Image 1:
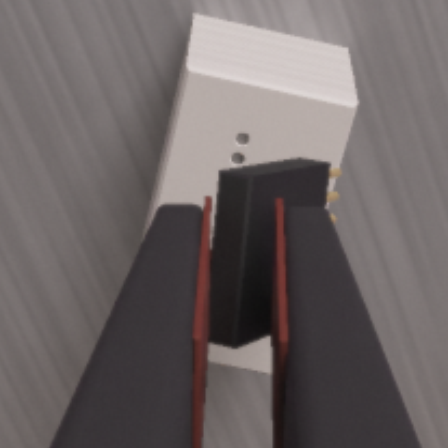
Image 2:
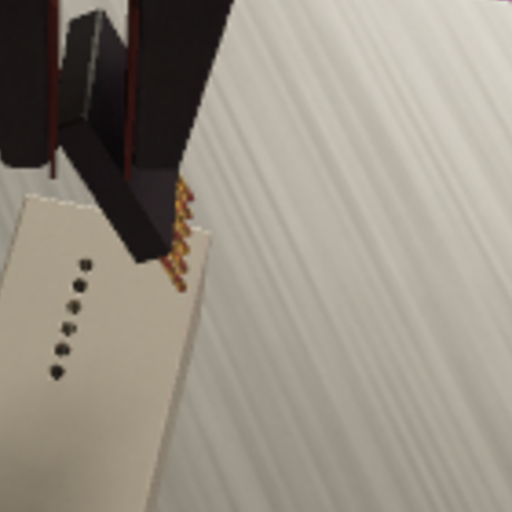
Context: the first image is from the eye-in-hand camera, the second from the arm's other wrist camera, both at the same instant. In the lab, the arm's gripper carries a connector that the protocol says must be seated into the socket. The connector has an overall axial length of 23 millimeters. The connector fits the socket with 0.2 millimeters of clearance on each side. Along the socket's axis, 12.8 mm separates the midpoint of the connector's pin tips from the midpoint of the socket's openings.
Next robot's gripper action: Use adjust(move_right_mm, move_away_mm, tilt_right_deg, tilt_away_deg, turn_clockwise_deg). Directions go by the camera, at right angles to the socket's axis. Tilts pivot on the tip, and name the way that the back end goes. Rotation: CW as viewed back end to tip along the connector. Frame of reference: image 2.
adjust(-10.9, -1.8, 29, -18, 12)
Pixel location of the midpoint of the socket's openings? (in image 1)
(230, 188)
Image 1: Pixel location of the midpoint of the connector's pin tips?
(330, 230)
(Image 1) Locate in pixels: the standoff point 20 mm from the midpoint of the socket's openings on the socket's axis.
(226, 272)
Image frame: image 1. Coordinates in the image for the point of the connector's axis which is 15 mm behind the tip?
(265, 249)
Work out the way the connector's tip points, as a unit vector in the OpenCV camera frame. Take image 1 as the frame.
[0.49, -0.07, 0.87]
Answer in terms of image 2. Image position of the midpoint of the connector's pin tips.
(186, 243)
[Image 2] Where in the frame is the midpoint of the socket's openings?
(70, 317)
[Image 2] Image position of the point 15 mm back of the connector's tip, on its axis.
(116, 130)
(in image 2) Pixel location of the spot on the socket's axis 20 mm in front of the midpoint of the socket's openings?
(71, 212)
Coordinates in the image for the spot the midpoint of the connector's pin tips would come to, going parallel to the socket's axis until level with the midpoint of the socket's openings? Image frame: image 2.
(179, 308)
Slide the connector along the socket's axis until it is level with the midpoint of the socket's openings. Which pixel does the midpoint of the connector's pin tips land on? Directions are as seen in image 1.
(325, 180)
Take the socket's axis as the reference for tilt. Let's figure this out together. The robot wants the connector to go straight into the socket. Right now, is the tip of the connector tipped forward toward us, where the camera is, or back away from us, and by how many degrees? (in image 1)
Back away from us, 20 degrees.
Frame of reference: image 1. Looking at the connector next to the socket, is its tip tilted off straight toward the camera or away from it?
Its tip is tilted off away from the camera.
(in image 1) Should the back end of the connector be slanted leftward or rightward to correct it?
It should be slanted rightward.
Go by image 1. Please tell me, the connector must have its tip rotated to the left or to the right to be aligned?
To the left.
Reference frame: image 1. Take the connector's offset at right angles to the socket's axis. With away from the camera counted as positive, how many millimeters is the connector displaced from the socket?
-0.7 mm
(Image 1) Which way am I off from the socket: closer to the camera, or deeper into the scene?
Closer to the camera.
